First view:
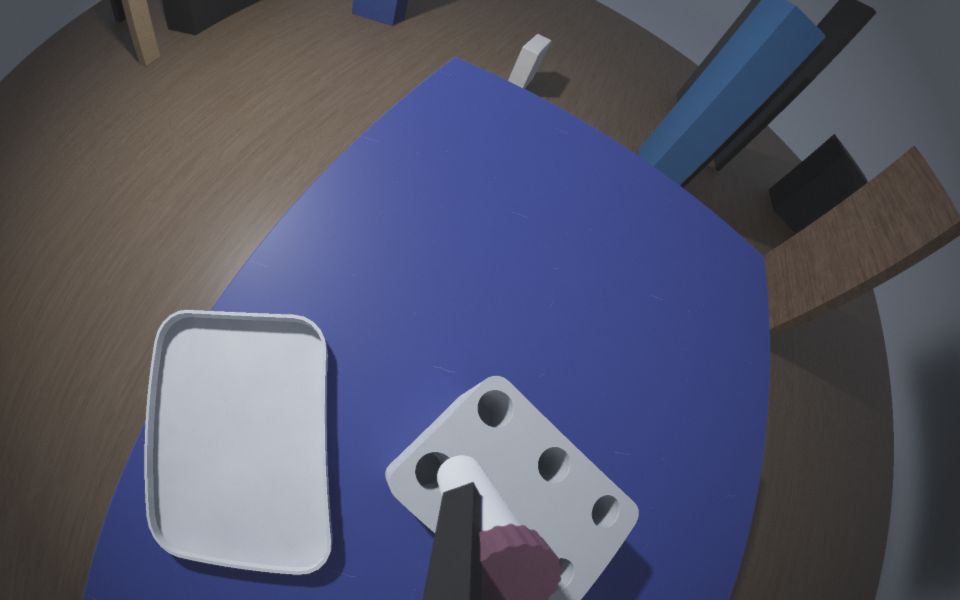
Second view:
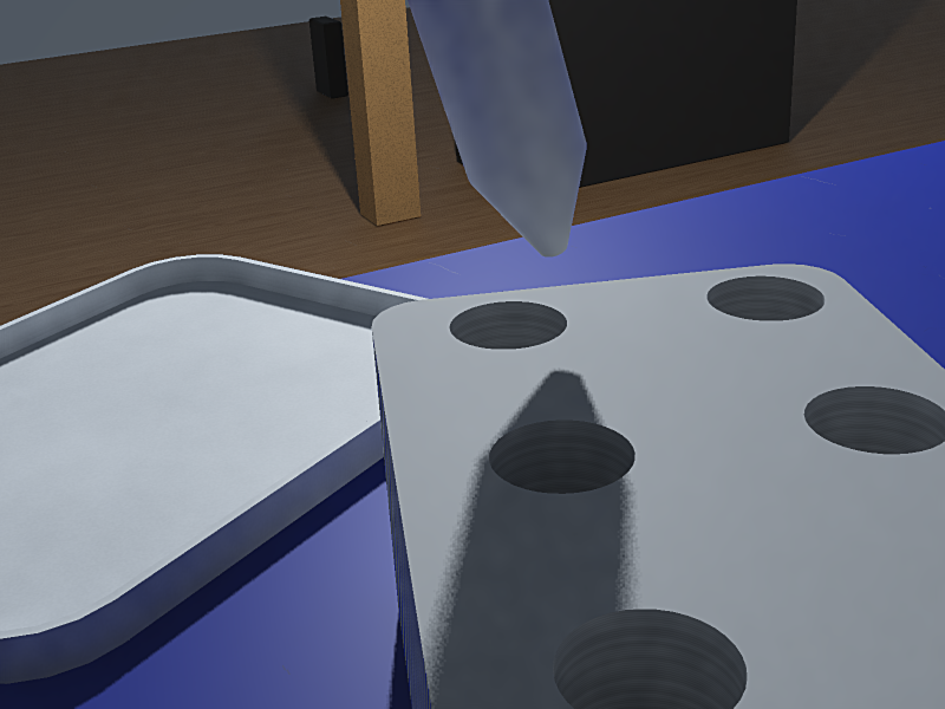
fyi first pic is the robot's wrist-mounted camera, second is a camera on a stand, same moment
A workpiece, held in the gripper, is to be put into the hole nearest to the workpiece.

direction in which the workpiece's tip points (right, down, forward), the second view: [0.28, 0.75, 0.59]
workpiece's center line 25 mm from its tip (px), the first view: (462, 481)
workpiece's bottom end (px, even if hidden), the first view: (454, 463)
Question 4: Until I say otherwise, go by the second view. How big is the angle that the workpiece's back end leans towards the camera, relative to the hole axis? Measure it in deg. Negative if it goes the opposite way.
13
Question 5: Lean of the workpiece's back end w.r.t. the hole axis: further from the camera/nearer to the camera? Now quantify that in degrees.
13° nearer
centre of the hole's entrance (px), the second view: (508, 324)
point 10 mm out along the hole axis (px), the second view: (506, 274)
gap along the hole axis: 15 mm
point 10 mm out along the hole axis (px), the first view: (438, 472)
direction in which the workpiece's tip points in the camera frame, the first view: [-0.22, 0.09, 0.97]
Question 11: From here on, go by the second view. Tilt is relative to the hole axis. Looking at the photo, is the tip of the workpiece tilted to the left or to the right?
To the right.
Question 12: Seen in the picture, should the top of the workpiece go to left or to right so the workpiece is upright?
right
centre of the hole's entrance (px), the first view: (435, 471)
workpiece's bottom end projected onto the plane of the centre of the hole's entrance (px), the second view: (555, 322)
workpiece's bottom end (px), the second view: (553, 248)
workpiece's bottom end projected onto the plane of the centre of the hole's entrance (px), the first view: (448, 462)
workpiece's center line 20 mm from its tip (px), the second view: (525, 155)
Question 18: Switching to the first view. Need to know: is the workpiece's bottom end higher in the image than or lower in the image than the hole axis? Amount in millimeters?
5 mm higher
